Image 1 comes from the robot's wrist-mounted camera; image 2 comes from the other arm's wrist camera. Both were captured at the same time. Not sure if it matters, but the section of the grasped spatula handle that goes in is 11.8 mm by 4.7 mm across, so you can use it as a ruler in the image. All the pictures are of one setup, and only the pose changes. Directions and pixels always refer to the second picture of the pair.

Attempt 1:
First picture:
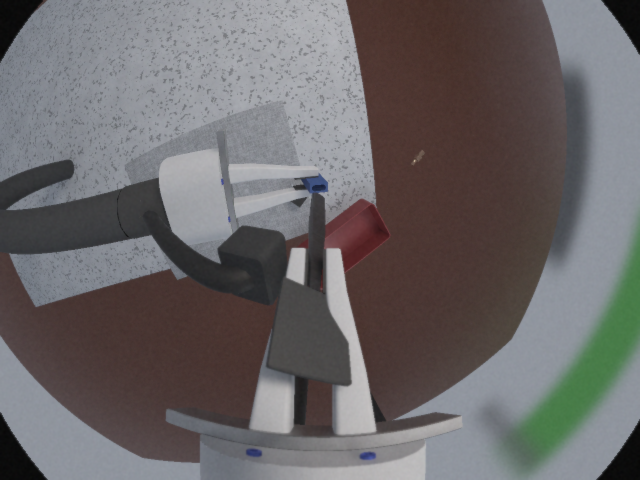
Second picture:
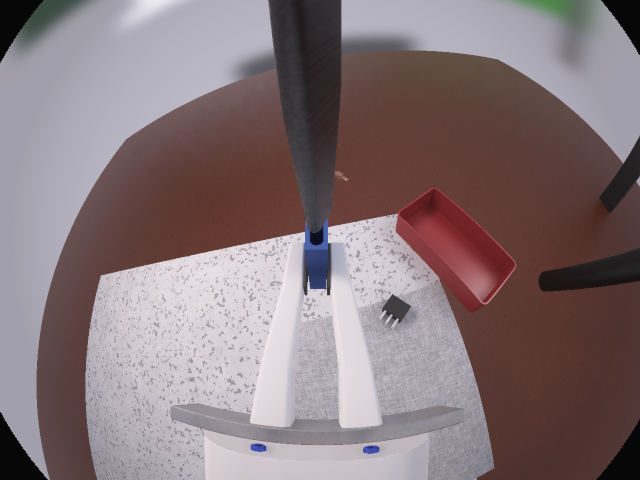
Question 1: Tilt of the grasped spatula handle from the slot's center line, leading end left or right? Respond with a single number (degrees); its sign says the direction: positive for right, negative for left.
1.0
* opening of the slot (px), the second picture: [316, 231]
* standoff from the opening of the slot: 1.26 cm

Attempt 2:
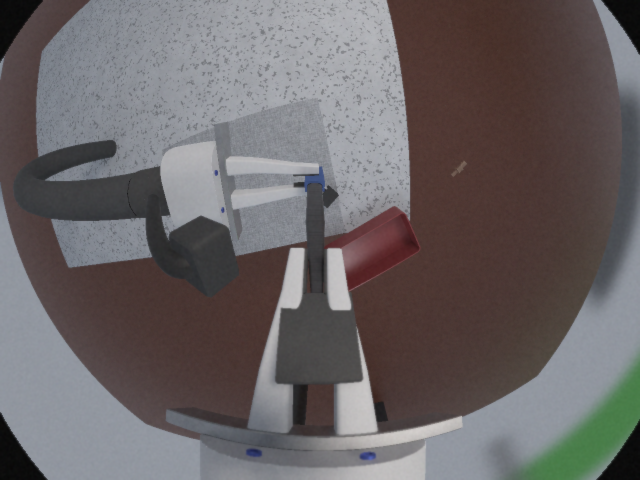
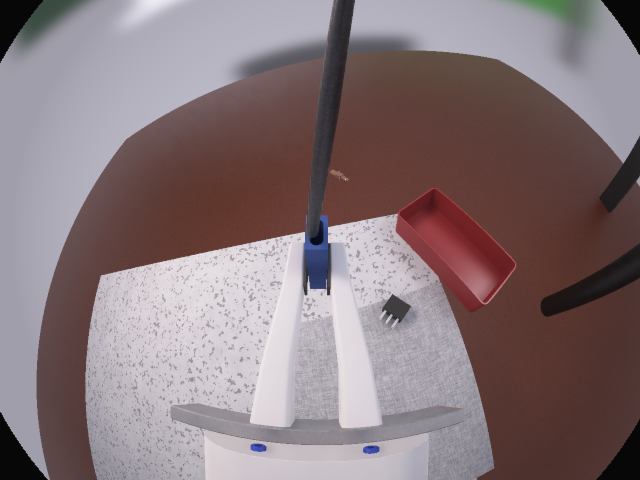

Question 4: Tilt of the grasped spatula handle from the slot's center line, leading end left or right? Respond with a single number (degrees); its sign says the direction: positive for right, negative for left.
-6.0
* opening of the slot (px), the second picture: [316, 231]
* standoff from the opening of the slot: 0.13 cm

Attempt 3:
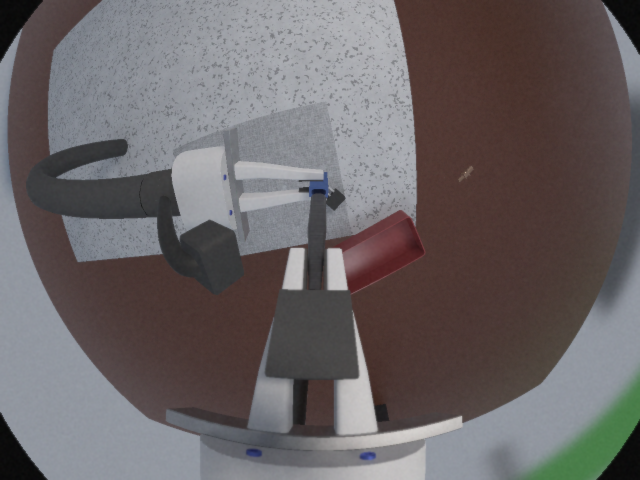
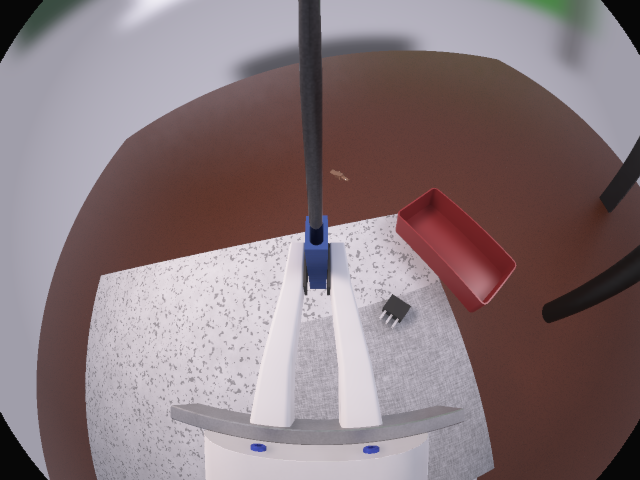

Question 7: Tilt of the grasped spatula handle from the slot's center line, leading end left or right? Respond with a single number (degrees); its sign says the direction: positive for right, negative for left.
0.0
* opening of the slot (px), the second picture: [316, 231]
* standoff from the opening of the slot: 0.70 cm

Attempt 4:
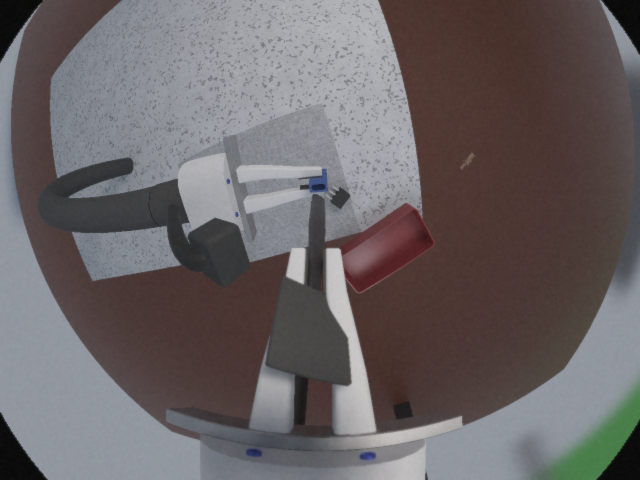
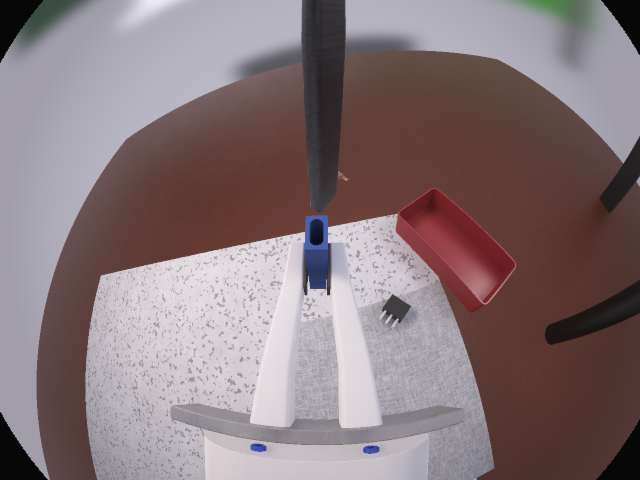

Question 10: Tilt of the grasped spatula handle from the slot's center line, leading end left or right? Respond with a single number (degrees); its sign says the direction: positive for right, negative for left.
0.0
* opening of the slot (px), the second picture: [316, 231]
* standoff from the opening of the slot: 1.64 cm
